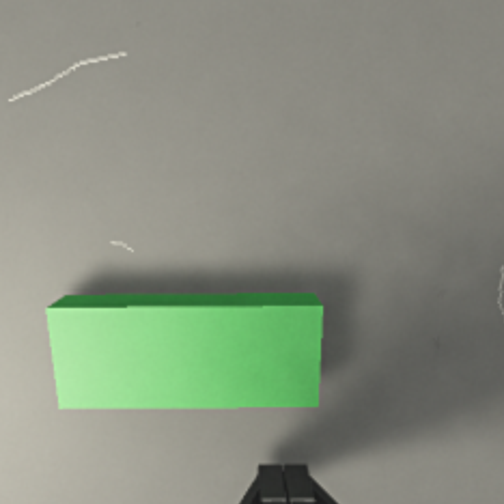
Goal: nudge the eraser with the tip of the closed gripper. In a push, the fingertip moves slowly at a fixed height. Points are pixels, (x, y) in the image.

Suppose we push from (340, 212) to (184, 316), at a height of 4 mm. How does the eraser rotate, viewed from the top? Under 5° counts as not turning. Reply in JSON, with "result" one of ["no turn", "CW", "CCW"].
{"result": "no turn"}
